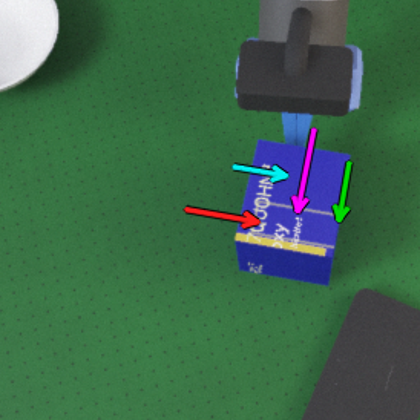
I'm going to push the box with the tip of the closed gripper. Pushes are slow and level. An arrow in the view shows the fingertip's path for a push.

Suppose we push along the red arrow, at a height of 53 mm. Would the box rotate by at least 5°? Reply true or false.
true
